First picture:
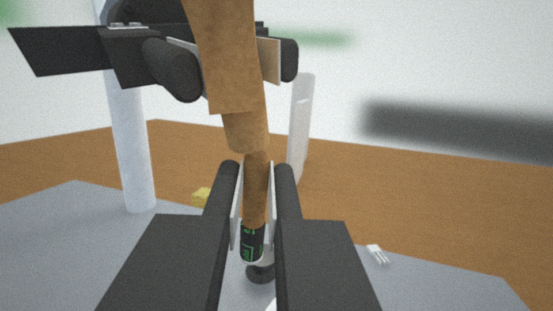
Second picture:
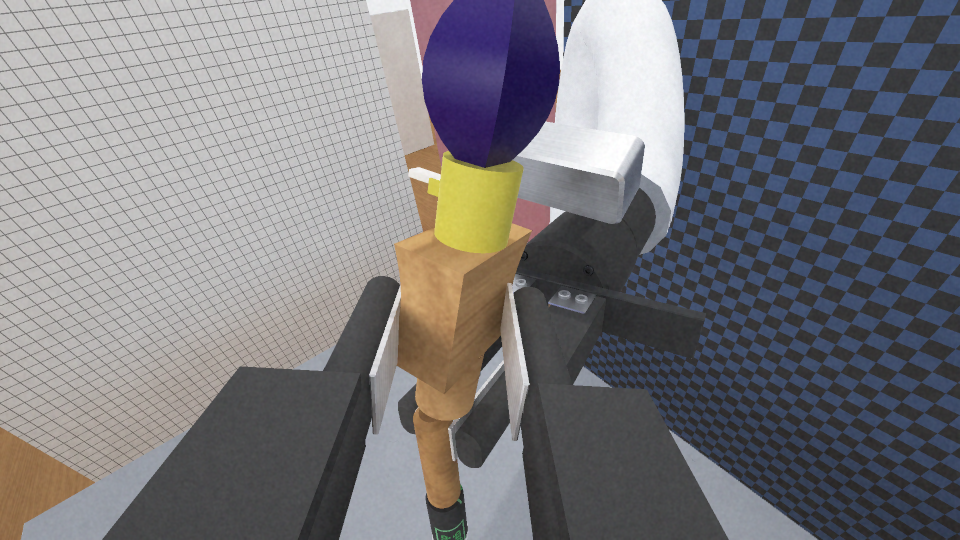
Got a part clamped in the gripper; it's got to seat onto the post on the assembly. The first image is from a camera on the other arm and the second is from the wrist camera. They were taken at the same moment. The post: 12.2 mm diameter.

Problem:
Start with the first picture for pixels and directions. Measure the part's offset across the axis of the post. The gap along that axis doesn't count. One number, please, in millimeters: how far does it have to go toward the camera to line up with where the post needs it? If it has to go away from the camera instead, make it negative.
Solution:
-2.2 mm
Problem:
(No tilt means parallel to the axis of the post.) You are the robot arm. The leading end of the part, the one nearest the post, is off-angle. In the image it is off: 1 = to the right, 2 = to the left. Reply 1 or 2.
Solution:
1
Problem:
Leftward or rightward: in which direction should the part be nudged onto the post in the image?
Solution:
Rightward
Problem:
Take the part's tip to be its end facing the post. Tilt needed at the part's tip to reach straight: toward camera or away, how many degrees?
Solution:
Toward, 6°
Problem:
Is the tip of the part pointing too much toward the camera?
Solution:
No
